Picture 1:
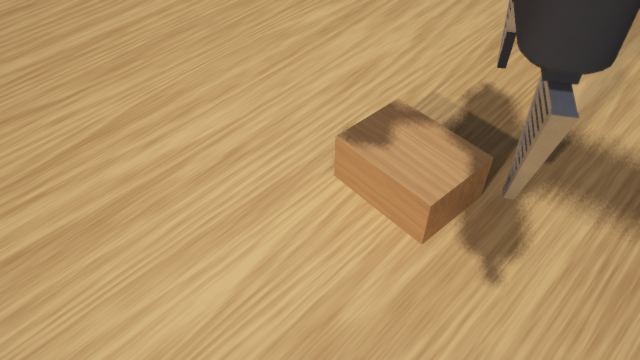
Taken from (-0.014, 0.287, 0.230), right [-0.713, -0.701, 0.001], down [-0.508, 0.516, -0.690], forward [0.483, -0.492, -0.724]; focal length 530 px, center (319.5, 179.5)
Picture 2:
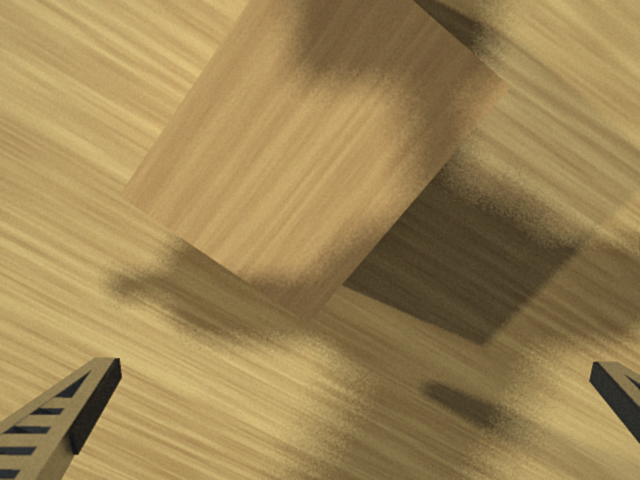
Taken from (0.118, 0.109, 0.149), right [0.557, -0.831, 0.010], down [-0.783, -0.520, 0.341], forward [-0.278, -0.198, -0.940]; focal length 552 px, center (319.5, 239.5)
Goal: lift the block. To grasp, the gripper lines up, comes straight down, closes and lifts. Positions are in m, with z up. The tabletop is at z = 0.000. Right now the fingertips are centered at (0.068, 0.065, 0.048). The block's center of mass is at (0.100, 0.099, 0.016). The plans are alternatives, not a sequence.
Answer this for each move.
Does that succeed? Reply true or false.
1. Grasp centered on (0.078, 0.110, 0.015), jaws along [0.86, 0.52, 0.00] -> false
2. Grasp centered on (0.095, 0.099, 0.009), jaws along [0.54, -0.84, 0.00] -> true
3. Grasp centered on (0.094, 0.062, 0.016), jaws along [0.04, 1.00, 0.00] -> false
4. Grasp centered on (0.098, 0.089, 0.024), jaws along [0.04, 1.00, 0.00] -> true
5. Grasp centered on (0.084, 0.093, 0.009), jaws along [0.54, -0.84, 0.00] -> false
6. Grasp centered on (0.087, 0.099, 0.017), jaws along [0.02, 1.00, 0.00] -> true
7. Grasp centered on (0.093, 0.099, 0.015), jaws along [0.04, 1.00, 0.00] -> true
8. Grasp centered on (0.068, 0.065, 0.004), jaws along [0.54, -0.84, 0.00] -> false
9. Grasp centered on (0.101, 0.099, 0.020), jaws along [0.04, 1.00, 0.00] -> true
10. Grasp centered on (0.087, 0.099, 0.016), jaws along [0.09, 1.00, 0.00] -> true
